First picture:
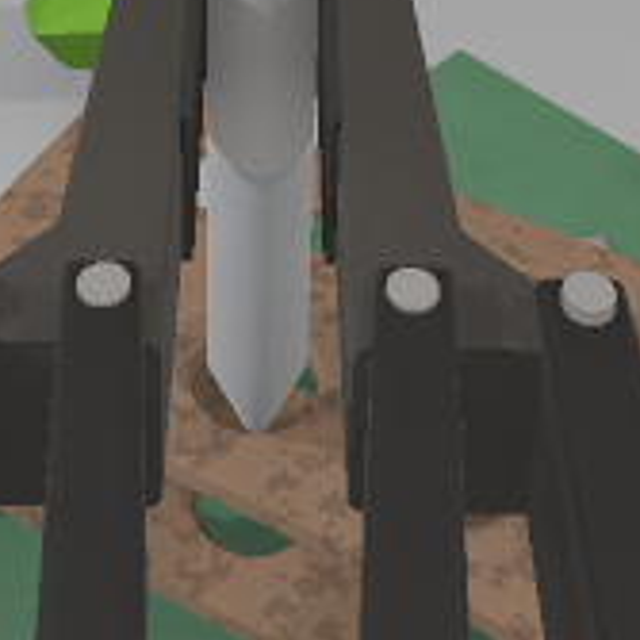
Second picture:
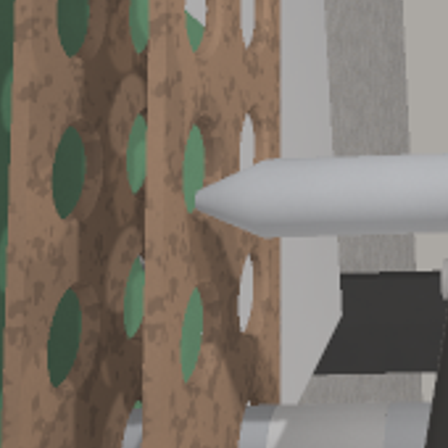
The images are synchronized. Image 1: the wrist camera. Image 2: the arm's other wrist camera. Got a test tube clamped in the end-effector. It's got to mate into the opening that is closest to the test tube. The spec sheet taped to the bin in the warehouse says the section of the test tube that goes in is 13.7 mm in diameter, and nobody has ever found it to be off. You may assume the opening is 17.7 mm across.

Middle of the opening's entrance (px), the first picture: (257, 375)
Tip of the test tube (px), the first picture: (255, 421)
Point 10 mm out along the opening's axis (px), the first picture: (258, 322)
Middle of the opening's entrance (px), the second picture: (203, 168)
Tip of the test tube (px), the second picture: (198, 200)
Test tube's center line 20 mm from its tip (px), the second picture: (308, 196)
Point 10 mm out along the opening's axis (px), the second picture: (255, 166)
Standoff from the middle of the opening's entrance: 2.5 mm
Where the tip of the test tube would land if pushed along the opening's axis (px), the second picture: (184, 200)
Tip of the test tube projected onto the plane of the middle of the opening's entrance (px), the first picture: (255, 435)

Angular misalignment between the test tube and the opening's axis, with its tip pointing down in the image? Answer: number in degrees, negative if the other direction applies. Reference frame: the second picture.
0

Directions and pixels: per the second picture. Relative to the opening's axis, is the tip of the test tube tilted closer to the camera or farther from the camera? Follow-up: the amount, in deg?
0°

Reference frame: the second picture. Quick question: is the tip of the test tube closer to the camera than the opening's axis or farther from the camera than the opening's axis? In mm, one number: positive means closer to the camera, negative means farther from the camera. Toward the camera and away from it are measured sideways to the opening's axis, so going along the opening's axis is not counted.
8.3

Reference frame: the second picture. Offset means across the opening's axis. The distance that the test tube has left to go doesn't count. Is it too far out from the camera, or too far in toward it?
Too far in toward the camera, 8.3 mm.
